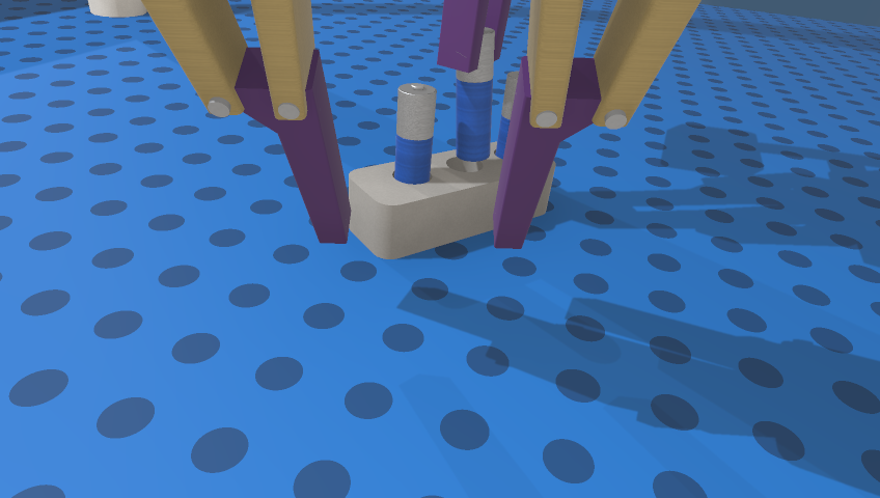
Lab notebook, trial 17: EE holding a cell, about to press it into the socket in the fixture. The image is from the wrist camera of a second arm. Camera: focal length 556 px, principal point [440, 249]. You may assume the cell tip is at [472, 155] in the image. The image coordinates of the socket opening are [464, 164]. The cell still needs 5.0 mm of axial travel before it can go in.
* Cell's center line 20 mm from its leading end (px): [473, 108]
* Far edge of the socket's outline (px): [465, 156]
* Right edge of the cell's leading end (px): [489, 155]
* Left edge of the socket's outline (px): [446, 162]
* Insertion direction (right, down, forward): [-0.08, 0.84, 0.54]
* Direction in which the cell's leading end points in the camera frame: [0.01, 0.84, 0.54]
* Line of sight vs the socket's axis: 66°
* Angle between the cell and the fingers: 8°
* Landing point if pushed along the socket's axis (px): [471, 166]

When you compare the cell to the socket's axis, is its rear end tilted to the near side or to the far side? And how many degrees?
1° to the near side

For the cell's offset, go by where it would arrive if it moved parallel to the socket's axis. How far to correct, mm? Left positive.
3.0 mm

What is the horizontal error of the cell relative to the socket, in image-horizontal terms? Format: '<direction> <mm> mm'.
right 3.0 mm

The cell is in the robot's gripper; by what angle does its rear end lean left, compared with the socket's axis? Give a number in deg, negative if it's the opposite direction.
5

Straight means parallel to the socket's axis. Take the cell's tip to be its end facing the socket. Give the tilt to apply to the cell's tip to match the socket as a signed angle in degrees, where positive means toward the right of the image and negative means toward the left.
-5°
